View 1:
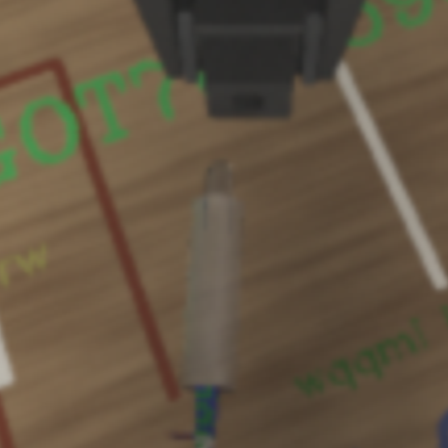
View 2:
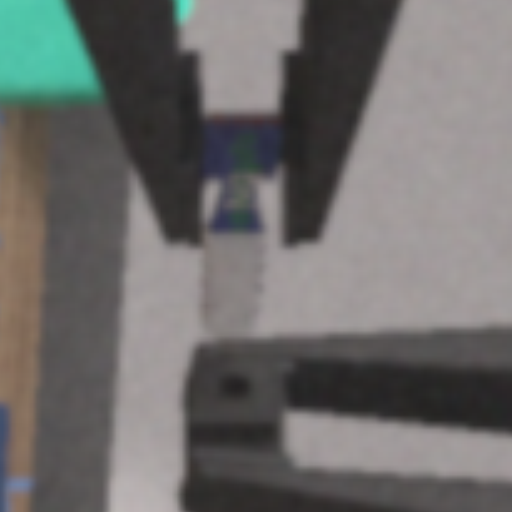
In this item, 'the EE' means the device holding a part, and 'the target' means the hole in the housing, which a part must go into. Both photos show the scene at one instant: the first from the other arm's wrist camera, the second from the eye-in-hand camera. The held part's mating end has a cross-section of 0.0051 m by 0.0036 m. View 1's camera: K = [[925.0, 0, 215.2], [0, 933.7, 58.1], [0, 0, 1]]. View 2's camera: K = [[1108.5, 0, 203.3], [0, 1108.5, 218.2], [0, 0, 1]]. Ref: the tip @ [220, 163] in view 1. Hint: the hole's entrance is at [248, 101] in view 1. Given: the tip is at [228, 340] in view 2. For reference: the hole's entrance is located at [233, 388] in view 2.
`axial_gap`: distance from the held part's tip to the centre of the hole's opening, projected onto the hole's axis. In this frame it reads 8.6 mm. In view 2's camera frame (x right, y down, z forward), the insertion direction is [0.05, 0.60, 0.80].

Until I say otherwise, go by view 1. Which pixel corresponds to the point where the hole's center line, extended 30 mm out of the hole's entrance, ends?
[244, 330]
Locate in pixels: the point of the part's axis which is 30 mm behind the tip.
[207, 402]
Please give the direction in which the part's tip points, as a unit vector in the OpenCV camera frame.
[0.06, -0.89, 0.45]
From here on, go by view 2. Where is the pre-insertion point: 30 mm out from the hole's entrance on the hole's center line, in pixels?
[227, 283]
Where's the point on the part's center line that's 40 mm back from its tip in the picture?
[240, 171]
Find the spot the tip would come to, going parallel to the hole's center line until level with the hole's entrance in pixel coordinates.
[230, 368]
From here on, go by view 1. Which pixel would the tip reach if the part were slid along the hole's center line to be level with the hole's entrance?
[222, 102]
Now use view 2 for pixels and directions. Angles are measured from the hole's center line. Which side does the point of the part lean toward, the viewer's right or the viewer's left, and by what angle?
The viewer's left, 3.6°
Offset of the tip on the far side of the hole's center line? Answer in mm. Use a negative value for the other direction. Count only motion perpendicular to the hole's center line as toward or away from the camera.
+3.7
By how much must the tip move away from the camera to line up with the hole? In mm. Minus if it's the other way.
-3.7
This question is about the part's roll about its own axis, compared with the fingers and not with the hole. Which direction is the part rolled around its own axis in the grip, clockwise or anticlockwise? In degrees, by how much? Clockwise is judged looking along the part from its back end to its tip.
Unclear from this view: somewhere between 10.0° clockwise and 27.0° anticlockwise. A closer look or another angle would help.
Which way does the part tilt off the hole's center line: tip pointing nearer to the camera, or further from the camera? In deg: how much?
Nearer, 1.1°
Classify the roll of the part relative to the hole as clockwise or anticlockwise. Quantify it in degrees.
Hard to tell from this view: probably between 13.0° clockwise and 23.0° anticlockwise. A closer look or another angle would help.
